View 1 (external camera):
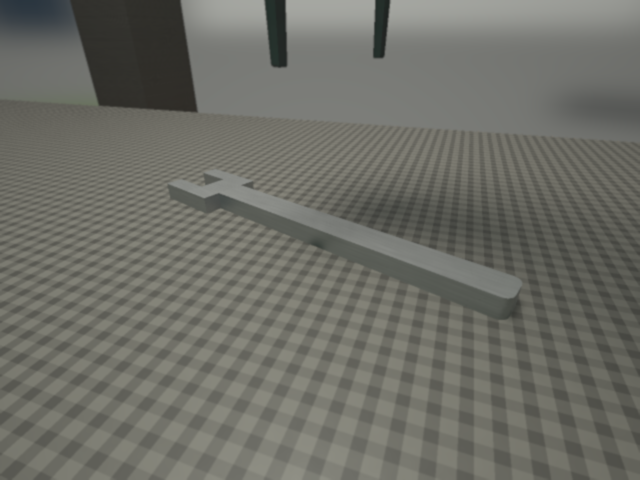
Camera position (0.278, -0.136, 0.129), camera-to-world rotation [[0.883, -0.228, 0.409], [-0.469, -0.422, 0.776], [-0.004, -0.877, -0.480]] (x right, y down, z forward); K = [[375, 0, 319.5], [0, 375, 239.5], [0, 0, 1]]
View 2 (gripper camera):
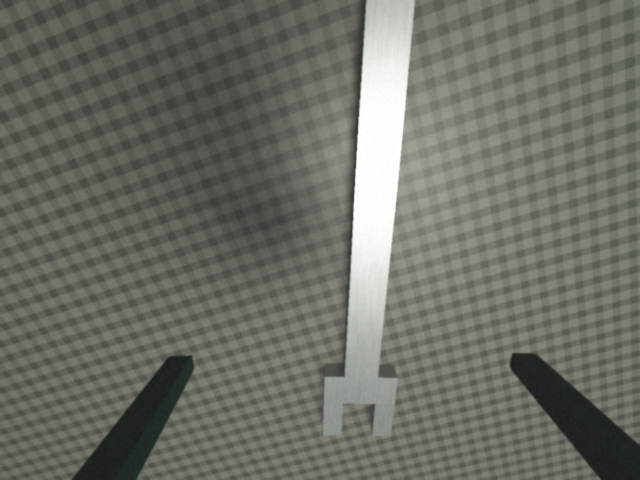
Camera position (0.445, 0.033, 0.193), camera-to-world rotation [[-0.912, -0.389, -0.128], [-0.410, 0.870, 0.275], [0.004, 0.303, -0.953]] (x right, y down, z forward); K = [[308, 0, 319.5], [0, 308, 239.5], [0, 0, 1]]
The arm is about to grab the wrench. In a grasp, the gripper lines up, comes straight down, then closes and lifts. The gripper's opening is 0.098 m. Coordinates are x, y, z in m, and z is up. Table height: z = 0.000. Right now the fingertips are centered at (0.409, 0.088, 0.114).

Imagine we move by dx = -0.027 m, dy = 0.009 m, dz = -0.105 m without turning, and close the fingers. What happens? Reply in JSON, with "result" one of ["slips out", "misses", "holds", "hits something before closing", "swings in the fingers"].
{"result": "holds"}

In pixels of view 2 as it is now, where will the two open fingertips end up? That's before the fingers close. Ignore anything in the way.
(291, 276) and (441, 275)

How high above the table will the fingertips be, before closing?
0.009 m
